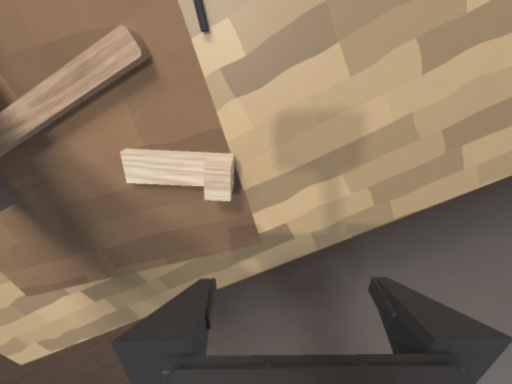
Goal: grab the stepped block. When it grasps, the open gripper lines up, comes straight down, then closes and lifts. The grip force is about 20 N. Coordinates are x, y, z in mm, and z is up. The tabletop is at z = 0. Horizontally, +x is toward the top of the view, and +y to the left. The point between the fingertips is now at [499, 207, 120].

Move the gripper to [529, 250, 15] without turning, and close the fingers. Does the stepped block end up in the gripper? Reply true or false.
true

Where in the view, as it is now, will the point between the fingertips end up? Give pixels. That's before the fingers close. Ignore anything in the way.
[230, 165]

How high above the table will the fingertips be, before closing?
15 mm
